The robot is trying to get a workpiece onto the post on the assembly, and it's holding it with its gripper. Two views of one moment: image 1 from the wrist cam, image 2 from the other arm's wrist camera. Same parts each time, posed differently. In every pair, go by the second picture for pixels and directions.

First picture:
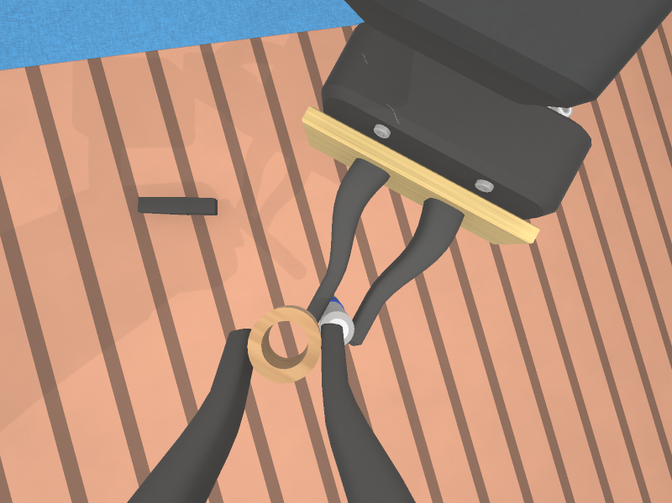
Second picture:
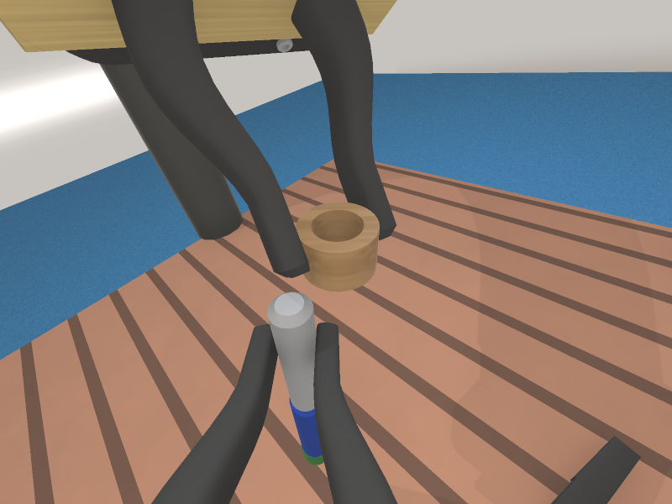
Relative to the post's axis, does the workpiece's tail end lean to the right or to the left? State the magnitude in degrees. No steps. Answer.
1 deg left
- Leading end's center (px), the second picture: [338, 263]

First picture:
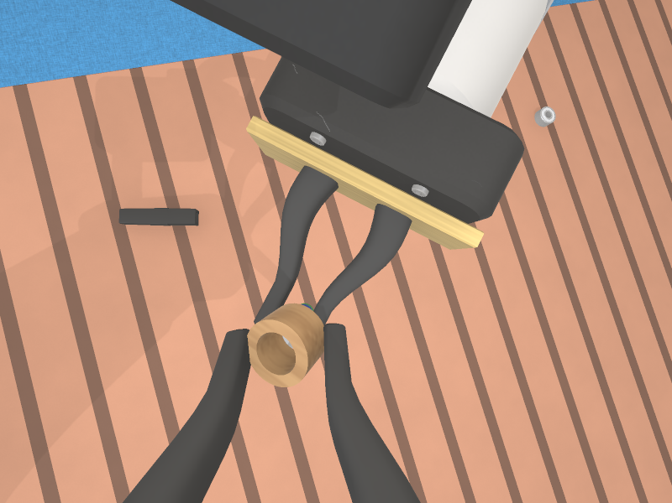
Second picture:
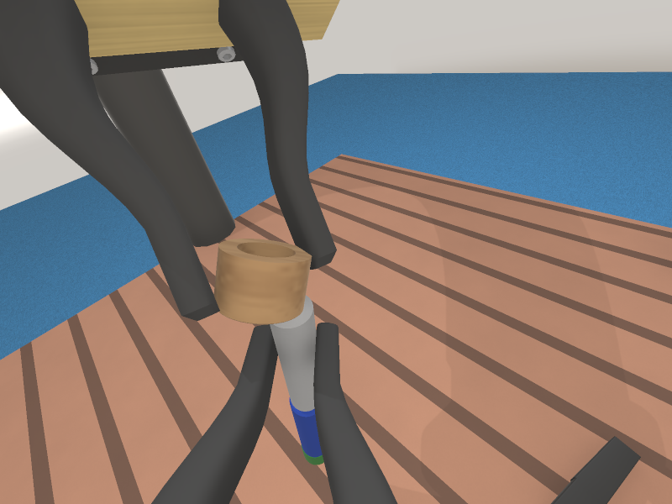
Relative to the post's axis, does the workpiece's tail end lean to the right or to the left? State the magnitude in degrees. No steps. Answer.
19 deg right
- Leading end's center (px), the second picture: [260, 304]

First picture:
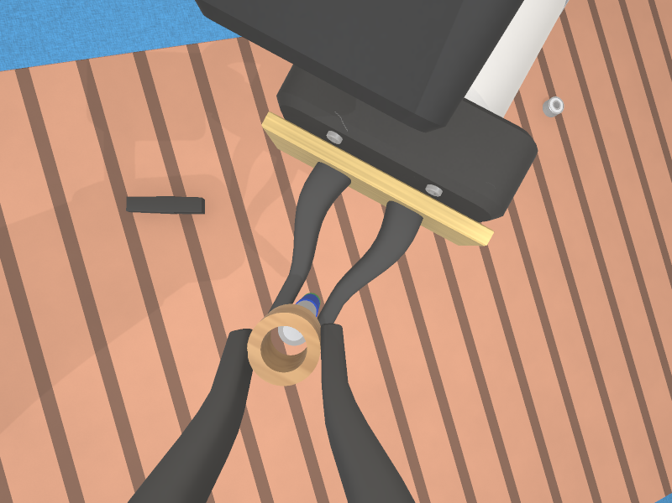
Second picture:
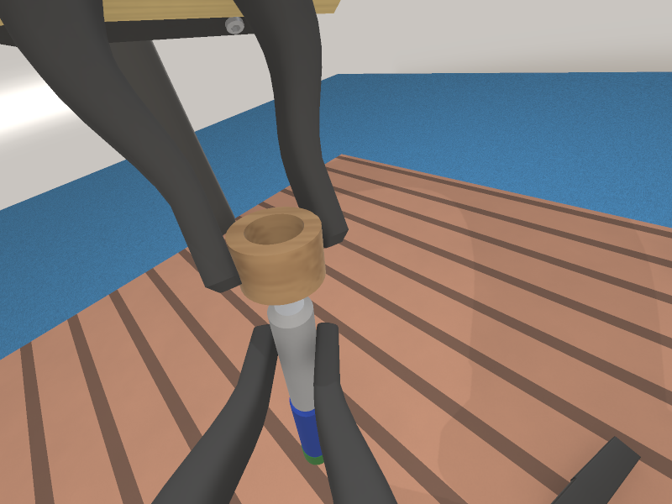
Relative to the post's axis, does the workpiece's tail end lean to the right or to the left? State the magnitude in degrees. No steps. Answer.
0 deg
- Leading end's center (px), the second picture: [283, 275]
